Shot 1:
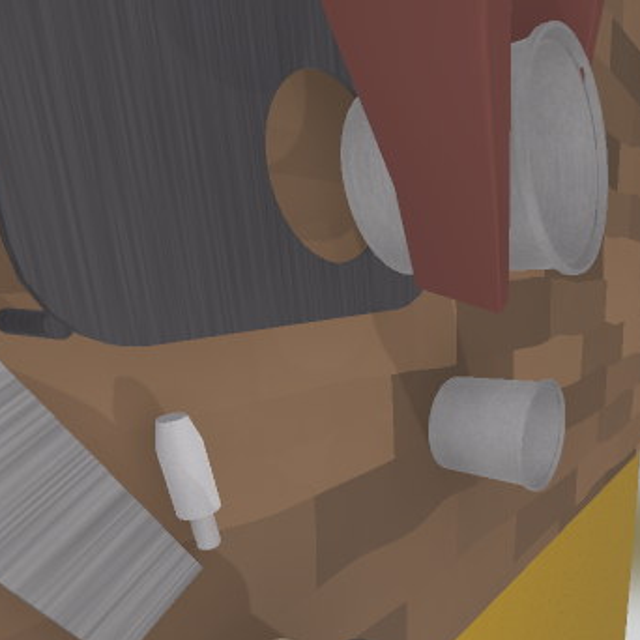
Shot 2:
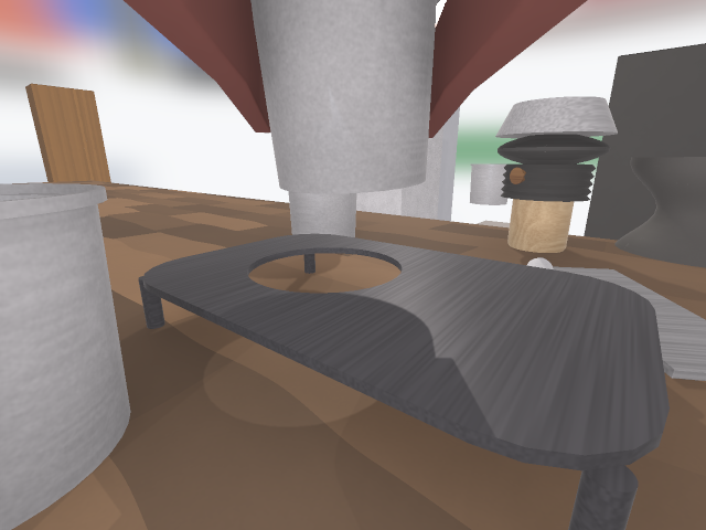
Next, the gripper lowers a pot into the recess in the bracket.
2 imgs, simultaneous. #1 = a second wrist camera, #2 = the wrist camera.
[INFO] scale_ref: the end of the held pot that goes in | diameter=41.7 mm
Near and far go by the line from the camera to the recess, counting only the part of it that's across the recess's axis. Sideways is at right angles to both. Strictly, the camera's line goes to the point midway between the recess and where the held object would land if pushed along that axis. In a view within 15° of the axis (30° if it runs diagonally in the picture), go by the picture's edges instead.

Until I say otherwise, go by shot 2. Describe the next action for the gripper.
Tilt the pot's tail end 3 deg to the right and 4 deg away from the viewer, pivoting on its leading end. Shift the pot 8 mm to the left. Then push it straight in.

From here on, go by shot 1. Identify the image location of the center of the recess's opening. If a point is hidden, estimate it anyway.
(335, 171)

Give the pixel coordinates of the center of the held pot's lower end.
(401, 185)

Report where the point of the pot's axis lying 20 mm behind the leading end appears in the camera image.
(472, 173)

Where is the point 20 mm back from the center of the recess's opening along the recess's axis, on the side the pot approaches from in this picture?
(397, 167)

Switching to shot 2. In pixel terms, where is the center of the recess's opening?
(325, 265)

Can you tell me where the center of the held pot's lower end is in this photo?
(352, 181)

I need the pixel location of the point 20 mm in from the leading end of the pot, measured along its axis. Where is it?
(348, 105)

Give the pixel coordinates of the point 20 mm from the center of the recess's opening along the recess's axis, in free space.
(324, 200)

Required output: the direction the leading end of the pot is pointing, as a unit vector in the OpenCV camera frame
[0.05, 0.93, 0.36]

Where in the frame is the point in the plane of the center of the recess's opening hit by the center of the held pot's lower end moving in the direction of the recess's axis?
(352, 265)

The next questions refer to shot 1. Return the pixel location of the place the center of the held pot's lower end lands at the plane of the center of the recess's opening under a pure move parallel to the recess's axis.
(319, 189)
